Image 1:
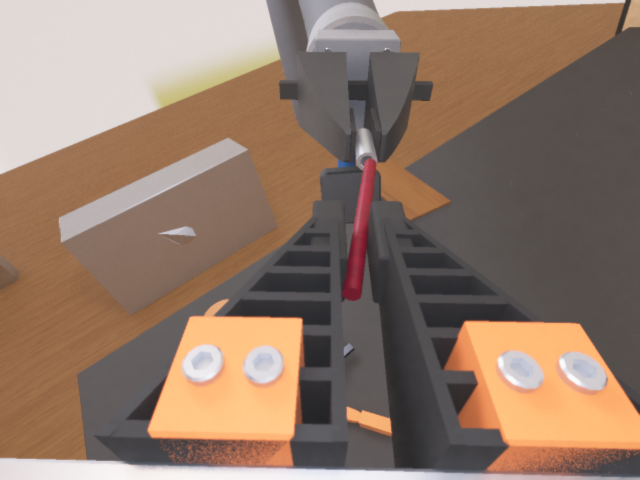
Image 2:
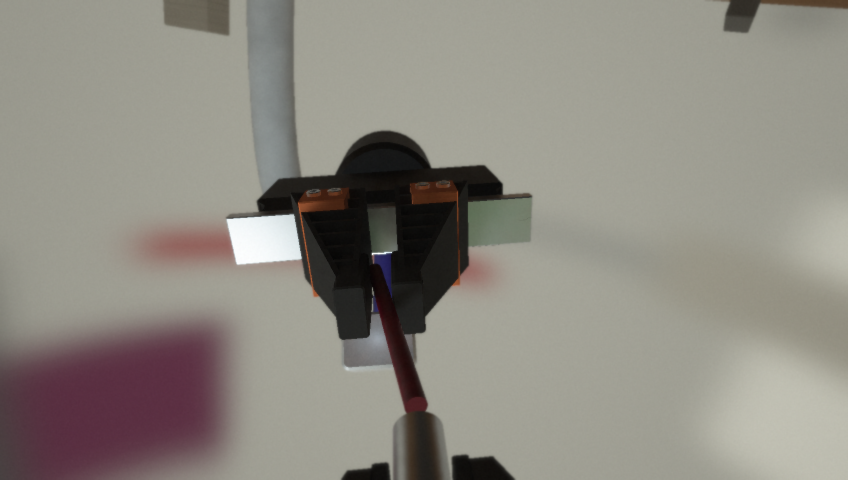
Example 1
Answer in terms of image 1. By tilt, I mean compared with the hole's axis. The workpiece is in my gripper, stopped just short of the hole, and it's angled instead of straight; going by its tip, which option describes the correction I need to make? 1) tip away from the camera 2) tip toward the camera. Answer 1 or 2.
2
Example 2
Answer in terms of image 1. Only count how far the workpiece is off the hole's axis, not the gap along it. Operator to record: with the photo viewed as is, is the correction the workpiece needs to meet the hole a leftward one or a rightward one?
Leftward
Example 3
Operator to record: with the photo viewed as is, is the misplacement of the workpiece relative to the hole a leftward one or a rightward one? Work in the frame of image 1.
Rightward
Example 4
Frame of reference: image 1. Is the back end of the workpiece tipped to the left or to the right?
left
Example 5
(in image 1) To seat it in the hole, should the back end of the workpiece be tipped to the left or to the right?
right
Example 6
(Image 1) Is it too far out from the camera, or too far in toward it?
Too far in toward the camera, 4.5 mm.
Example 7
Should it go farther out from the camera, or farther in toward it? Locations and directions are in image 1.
Farther out from the camera, 4.5 mm.
